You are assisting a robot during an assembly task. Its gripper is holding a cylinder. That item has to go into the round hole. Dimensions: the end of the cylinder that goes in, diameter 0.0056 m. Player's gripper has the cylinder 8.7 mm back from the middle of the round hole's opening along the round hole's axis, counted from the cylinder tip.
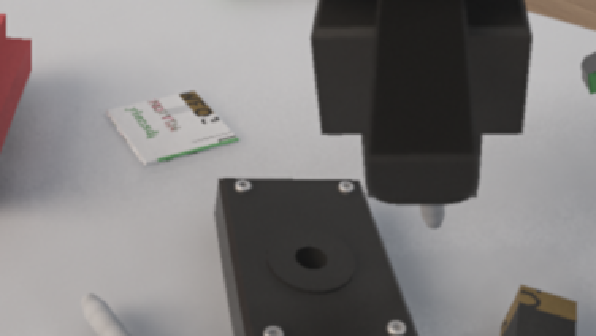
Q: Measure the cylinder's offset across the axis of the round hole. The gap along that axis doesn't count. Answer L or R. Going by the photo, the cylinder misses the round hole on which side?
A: R

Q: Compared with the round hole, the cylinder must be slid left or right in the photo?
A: Left

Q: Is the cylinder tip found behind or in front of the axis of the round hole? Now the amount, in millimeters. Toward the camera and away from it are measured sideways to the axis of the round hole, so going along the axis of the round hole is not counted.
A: Behind, 14.0 mm

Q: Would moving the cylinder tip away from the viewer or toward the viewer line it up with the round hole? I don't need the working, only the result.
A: Toward

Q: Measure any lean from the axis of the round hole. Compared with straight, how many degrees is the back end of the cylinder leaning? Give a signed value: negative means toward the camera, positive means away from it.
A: -11°

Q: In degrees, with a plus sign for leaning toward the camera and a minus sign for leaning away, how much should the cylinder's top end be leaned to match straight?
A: -11°
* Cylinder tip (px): (434, 223)
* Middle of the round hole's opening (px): (311, 258)
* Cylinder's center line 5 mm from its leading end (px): (432, 209)
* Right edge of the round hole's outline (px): (326, 262)
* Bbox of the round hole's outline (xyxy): [295, 246, 327, 269]
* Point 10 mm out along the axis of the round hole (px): (318, 225)
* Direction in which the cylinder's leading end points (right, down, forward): [0.12, 0.71, 0.69]
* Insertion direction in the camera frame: [-0.24, 0.77, 0.59]
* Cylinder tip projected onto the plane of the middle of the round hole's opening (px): (424, 250)
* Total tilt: 22 deg
